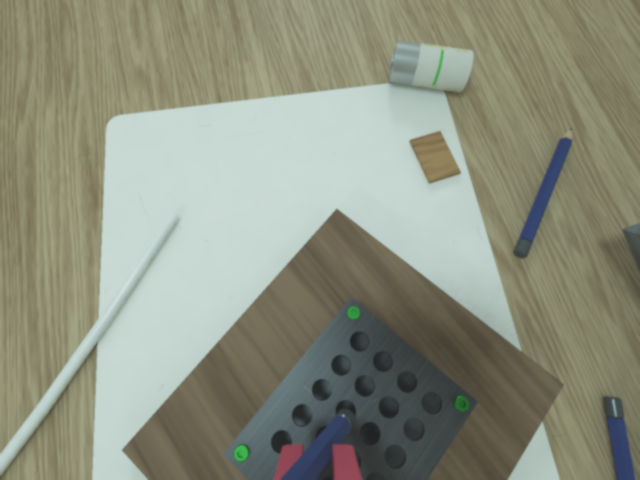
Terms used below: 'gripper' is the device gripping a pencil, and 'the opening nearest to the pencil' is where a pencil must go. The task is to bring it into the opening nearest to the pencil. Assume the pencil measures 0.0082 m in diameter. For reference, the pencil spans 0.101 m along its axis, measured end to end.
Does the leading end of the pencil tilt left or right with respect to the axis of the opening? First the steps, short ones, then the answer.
Leading end at (346, 418)
50 mm back along its center line: (308, 466)
If it were straight, that would be at (359, 449)
The difference has a component of 50.3 px left
At about 3.41 px/mm, that's 50.3 / 3.41 = 14.8 mm
Its tail end leans asin(14.8 / 50) = 17° that way, so its leading end points right
Answer: Right
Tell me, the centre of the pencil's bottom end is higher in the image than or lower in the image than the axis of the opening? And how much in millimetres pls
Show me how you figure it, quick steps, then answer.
Leading end at (346, 418), opening at (345, 411)
Gap along the axis ≈ 1.1 mm
Pushed straight in, it lands at (346, 418)
Its miss has a component of 6.8 px down in the image
Scale that way ≈ 2.58 px/mm
Offset = 6.8 / 2.58 = 2.6 mm
Answer: Lower, 2.6 mm
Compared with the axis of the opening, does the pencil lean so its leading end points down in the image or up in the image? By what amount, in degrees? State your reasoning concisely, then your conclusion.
Leading end at (346, 418)
50 mm back along its center line: (308, 466)
If it were straight, that would be at (359, 449)
The difference has a component of 20.1 px down in the image
At about 3.89 px/mm, that's 20.1 / 3.89 = 5.2 mm
Its tail end leans asin(5.2 / 50) = 6° that way, so its leading end points up in the image
Answer: Up, 6°
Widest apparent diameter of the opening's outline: 23 px
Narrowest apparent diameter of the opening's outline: 21 px
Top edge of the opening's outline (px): (345, 399)
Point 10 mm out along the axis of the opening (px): (347, 415)
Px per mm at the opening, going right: 2.3
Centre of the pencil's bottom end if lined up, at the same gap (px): (345, 411)
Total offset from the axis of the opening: 2.7 mm
